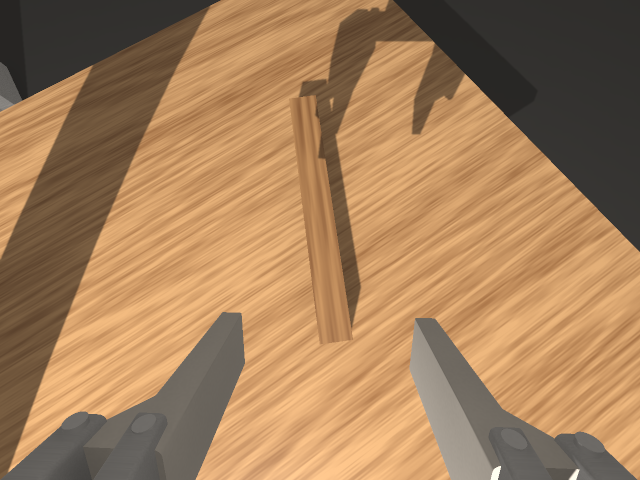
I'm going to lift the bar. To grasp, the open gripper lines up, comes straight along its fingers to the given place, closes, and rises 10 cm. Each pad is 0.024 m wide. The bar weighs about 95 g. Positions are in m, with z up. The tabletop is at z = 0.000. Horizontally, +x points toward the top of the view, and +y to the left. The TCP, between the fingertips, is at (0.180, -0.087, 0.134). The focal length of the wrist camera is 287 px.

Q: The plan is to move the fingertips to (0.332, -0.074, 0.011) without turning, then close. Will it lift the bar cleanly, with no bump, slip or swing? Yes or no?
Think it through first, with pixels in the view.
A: Open fingertips: (277, 158) and (348, 159)
Their height above the table: 0.011 m
Way in: clear.
The fingers overlap it by 0.027 m from their tips.
Width at the pads: 0.029 m
Once gripped, the pads press on it head-on.
Weight: about 95 g
Center of mass: (317, 211)
The pads can hold that.
Answer: Yes

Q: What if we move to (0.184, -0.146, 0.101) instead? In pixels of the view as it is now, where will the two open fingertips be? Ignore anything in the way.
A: (378, 327) and (512, 331)

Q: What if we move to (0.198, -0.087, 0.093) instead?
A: (266, 299) and (388, 303)

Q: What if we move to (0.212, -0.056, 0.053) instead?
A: (234, 281) and (330, 283)

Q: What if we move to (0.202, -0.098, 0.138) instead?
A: (270, 284) and (439, 288)

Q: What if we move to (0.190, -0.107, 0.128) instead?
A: (297, 315) and (456, 319)

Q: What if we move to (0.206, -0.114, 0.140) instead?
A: (312, 272) and (483, 276)

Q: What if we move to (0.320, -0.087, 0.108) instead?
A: (270, 93) and (381, 94)

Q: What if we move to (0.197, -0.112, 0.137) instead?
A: (307, 295) and (476, 300)
